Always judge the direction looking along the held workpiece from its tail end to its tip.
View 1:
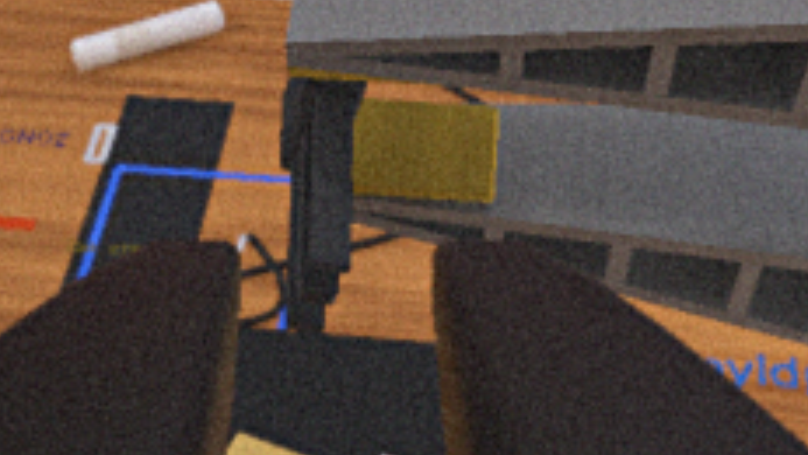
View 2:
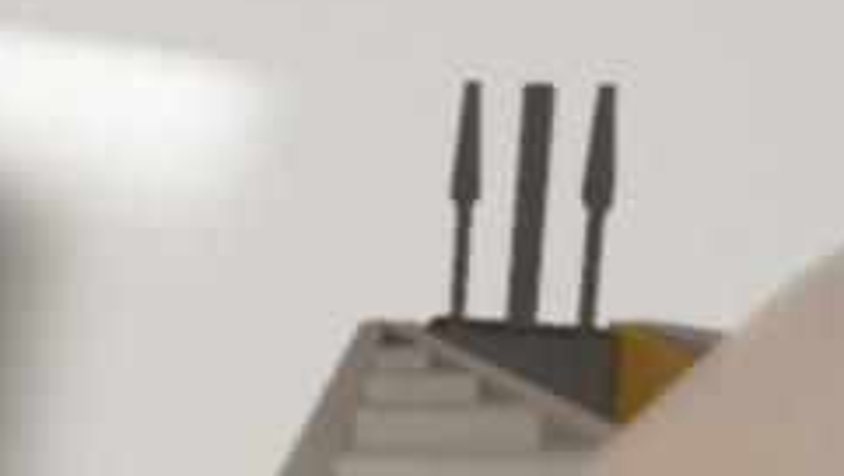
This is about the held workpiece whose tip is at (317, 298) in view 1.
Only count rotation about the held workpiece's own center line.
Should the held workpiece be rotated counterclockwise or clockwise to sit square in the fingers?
Clockwise
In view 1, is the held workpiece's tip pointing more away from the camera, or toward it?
Toward
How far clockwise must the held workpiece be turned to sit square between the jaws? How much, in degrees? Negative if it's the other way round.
15
